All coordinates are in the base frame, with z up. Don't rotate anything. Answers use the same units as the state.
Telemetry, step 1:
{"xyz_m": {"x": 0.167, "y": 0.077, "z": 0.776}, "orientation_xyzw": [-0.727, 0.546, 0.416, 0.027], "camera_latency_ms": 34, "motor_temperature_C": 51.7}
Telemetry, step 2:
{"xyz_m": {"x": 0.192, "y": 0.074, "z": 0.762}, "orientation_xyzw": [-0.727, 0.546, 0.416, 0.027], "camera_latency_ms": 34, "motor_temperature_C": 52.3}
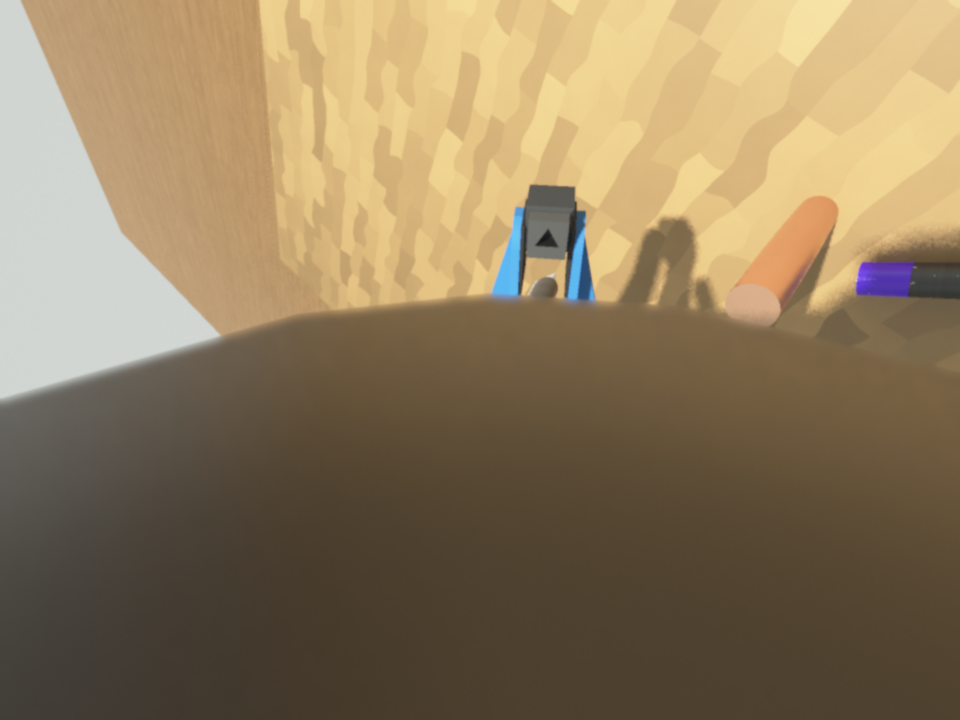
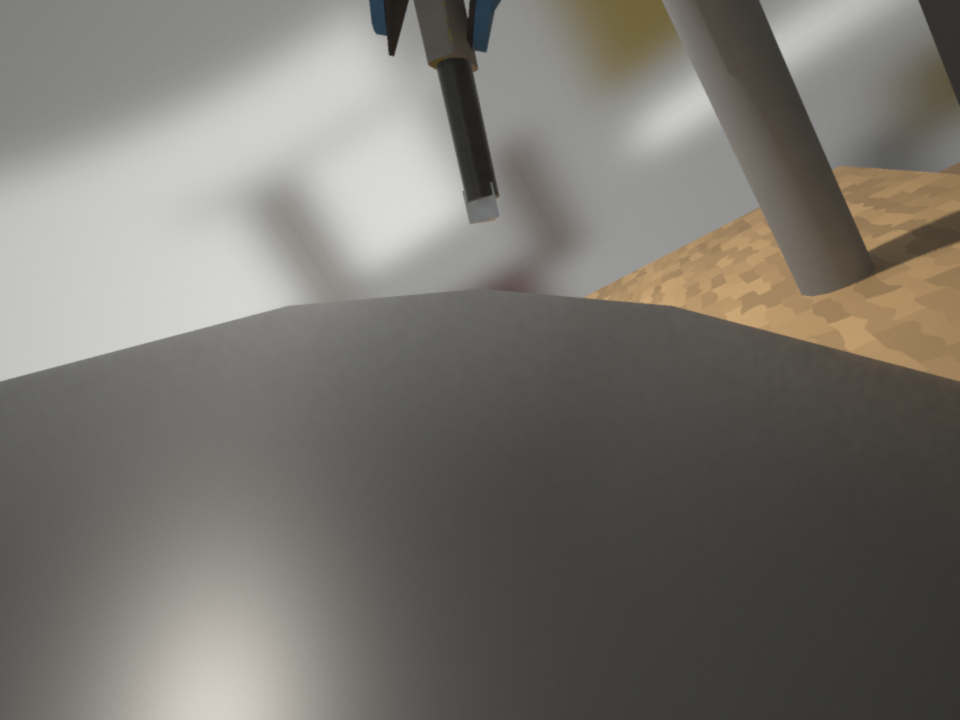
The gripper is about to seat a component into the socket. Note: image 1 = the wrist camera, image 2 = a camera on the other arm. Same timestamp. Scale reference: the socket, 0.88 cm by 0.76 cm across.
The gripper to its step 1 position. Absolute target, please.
{"x": 0.167, "y": 0.077, "z": 0.776}

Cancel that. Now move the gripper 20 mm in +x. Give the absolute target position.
{"x": 0.212, "y": 0.074, "z": 0.762}
